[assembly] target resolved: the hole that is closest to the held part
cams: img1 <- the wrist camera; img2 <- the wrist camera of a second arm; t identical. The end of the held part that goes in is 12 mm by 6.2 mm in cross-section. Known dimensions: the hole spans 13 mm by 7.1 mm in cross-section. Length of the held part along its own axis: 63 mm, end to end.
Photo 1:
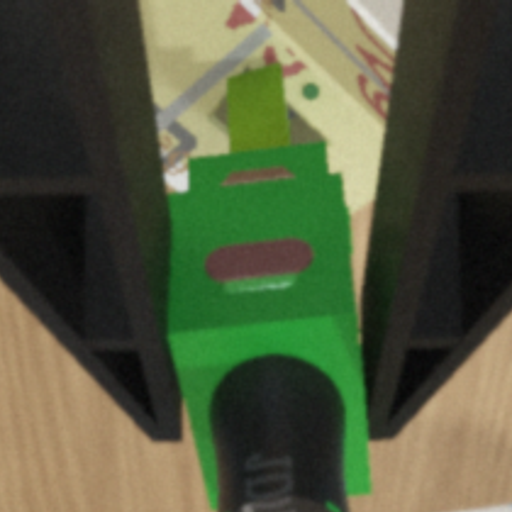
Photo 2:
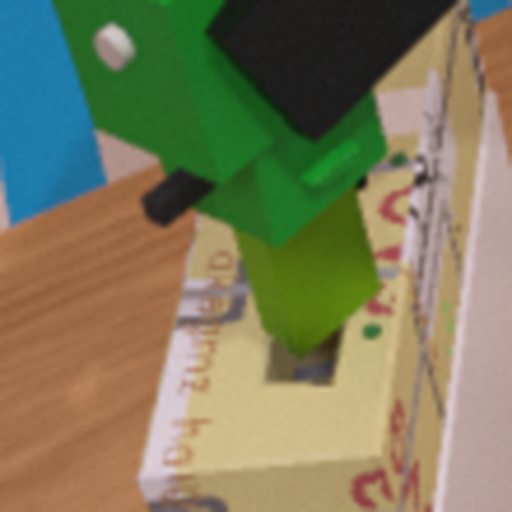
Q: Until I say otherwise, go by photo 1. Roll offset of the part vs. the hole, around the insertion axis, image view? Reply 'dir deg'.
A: cw 37
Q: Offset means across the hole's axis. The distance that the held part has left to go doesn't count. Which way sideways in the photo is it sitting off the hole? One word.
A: left
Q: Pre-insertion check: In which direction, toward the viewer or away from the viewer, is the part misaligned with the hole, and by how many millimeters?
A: Toward the viewer, 2.9 mm
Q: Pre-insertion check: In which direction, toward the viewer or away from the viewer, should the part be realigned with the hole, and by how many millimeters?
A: Away from the viewer, 2.9 mm
